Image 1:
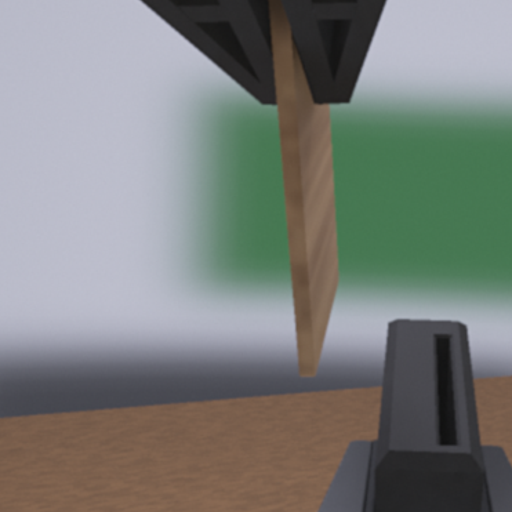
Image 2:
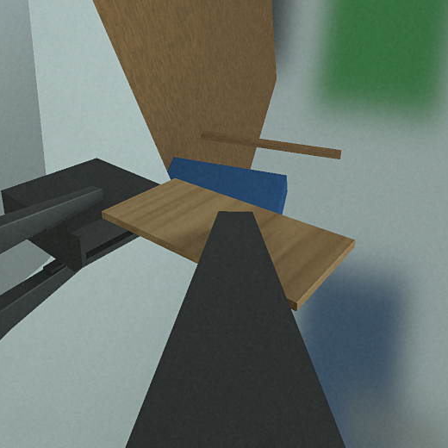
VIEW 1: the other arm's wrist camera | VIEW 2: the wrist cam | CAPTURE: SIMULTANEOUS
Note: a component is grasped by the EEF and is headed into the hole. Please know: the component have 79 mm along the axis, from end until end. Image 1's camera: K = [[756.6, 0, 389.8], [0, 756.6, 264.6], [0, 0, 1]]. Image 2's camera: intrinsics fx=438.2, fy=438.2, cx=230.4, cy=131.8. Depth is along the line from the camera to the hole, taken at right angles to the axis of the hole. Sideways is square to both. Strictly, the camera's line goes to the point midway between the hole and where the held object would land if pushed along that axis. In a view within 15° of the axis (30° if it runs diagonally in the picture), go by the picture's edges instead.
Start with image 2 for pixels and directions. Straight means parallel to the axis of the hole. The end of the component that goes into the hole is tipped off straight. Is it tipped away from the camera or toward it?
away

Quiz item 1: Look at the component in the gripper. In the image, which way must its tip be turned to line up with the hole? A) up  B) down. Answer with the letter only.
A

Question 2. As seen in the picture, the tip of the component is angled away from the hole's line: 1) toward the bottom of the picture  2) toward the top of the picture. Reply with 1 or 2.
1

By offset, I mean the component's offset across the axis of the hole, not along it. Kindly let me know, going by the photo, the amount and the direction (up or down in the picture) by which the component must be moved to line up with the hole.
Down, 16.8 mm

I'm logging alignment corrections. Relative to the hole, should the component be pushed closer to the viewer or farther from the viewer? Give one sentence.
It should be pushed farther from the viewer.

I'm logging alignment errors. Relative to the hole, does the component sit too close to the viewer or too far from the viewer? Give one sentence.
It sits too close to the viewer.

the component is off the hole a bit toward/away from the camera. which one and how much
toward, 15.6 mm
